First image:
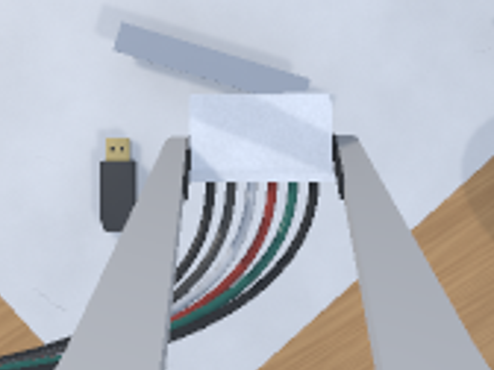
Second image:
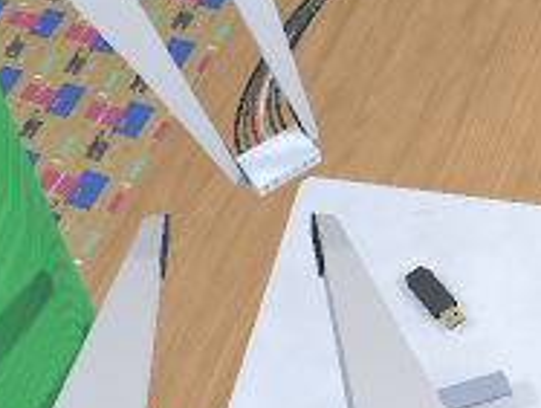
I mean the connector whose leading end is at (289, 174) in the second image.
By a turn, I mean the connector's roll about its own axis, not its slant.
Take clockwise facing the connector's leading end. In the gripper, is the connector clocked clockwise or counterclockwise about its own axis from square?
clockwise

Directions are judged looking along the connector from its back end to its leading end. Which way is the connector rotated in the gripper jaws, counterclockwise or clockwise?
counterclockwise

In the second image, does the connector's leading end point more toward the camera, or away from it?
toward

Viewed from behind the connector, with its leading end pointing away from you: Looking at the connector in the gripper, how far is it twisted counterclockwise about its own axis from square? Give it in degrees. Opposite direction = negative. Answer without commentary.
6
